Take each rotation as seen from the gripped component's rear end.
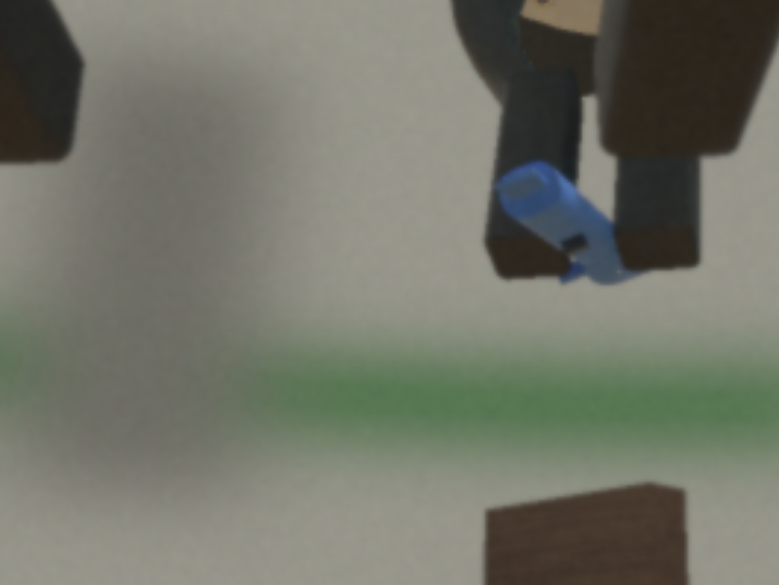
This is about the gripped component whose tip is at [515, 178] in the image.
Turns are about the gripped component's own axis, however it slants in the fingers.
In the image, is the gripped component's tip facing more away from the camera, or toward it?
Toward
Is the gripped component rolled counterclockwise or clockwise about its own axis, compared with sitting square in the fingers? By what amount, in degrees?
Clockwise, 18°
